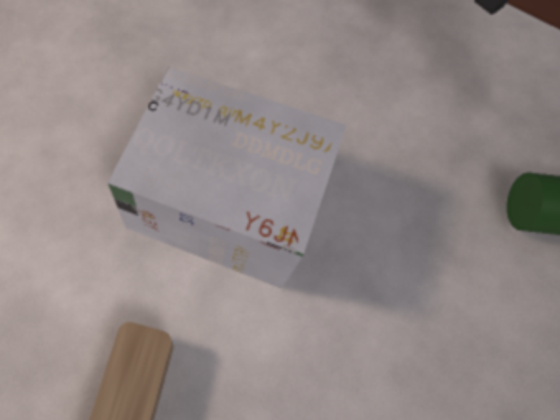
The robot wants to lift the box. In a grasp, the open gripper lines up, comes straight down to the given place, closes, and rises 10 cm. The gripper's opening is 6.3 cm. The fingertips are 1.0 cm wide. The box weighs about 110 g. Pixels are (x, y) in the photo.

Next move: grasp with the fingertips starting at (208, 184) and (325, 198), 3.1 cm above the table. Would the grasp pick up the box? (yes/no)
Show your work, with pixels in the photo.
Way in: a finger hits the box at (207, 150).
Answer: no
